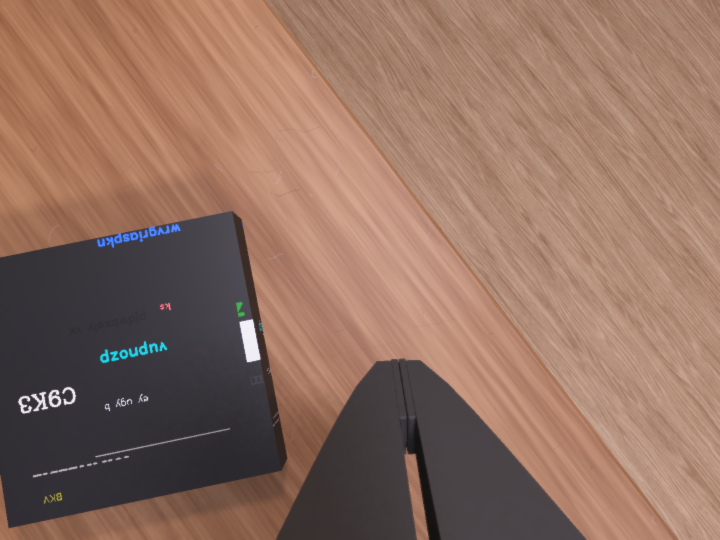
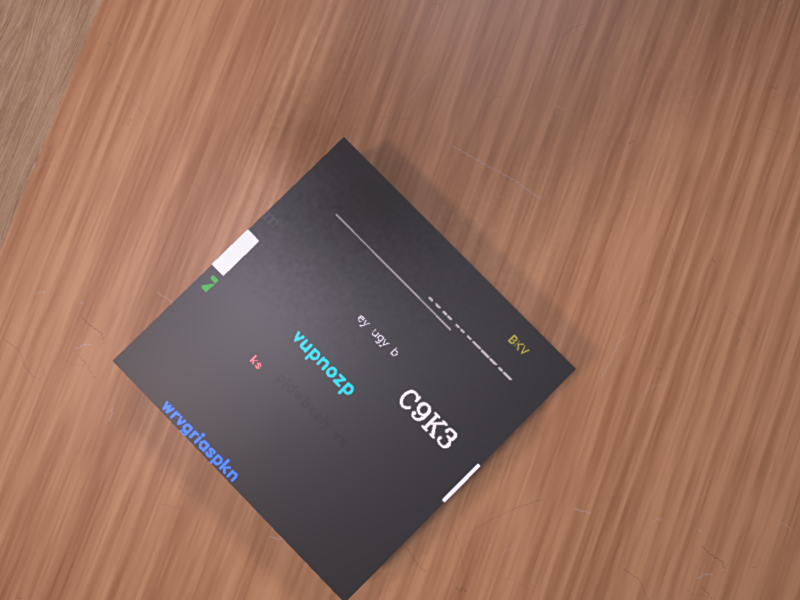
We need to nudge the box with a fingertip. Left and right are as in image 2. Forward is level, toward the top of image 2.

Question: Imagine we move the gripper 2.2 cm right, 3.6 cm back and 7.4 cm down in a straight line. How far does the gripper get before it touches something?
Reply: All the way
